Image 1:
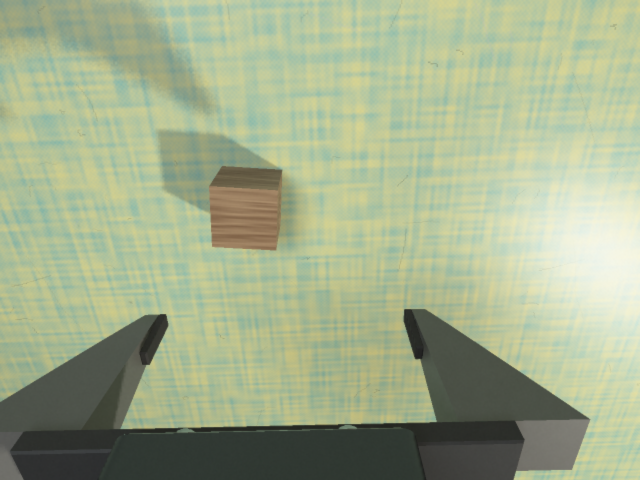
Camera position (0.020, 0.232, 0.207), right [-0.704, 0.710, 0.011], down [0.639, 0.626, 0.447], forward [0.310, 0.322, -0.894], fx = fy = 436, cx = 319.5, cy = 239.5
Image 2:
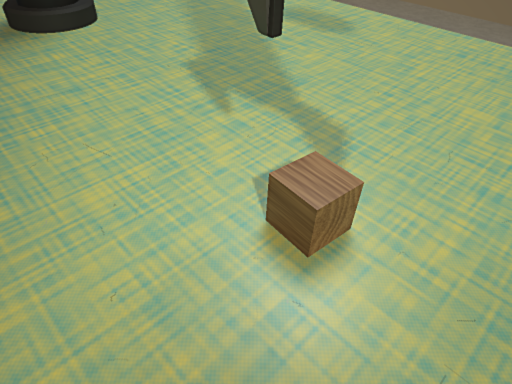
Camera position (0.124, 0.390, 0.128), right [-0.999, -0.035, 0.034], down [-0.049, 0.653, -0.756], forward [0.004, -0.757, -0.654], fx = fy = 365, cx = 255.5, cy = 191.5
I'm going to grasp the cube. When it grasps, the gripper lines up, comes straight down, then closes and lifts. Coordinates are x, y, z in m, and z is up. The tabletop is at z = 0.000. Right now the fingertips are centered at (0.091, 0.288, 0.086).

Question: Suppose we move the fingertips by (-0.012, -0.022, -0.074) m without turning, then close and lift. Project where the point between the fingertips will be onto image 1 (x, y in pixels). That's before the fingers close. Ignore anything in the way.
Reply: (278, 177)

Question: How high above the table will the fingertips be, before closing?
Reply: 0.012 m

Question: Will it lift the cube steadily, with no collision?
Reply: No.
